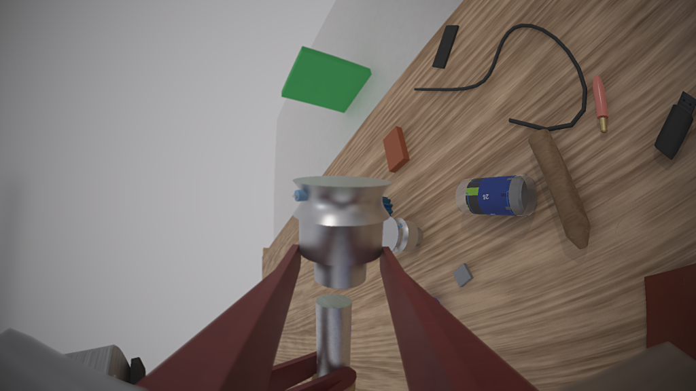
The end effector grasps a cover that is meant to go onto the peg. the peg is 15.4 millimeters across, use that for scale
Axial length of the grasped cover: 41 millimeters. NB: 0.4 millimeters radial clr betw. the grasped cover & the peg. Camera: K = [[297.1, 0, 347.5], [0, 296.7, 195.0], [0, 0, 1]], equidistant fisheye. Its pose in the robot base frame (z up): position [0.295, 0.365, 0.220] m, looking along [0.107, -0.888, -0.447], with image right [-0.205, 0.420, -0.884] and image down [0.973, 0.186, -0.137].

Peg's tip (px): x=333, y=300
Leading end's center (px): x=340, y=277
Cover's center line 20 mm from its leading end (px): x=340, y=232
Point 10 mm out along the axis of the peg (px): x=334, y=278
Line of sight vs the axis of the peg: 66 degrees
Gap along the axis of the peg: 9.8 mm
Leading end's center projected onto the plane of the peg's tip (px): x=339, y=298
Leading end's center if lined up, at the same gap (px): x=334, y=279
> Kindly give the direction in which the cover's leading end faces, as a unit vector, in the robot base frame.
[0.98, 0.03, -0.18]
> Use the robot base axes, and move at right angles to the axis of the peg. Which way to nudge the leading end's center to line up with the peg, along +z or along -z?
+z
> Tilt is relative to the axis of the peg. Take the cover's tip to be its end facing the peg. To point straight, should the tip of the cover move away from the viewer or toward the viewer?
toward
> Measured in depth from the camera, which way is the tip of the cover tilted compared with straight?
Away from the camera
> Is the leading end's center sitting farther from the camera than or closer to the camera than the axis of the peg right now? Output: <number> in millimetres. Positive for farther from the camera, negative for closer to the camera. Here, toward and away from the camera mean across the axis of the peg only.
2.3
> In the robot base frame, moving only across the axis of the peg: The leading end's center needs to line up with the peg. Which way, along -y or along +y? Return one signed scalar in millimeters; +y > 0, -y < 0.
1.2
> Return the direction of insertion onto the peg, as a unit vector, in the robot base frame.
[0.98, 0.13, -0.14]
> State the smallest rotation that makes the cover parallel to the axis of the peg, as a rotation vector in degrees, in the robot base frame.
[1, -2, 5]
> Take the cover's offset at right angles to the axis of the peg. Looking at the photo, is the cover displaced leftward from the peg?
No
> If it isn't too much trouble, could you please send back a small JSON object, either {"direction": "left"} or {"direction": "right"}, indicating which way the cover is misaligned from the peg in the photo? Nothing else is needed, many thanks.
{"direction": "right"}
